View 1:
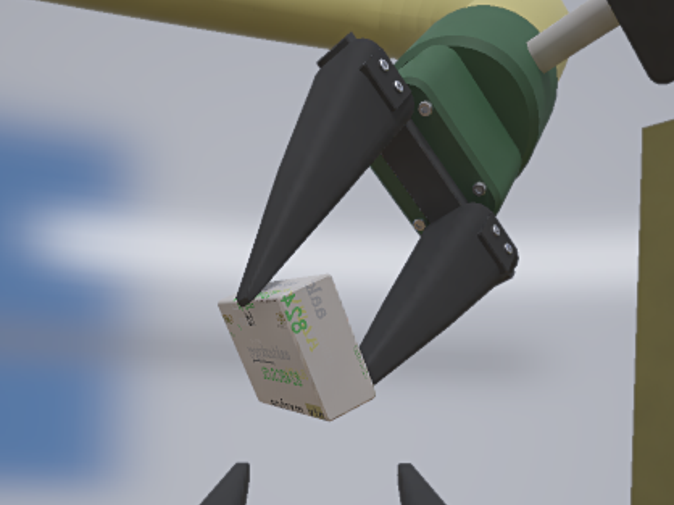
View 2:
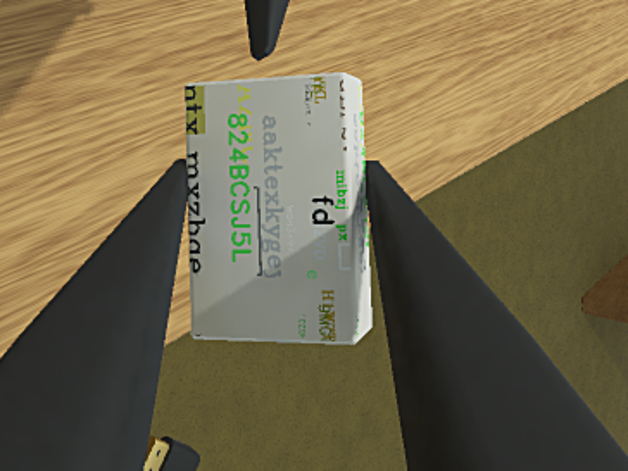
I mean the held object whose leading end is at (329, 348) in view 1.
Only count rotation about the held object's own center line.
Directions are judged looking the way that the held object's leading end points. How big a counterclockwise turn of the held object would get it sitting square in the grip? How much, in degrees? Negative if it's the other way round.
-18
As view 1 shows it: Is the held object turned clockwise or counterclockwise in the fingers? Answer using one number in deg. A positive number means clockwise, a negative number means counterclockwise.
18
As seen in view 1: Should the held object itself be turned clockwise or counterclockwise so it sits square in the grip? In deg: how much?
counterclockwise, 18°
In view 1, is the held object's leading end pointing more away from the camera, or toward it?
toward
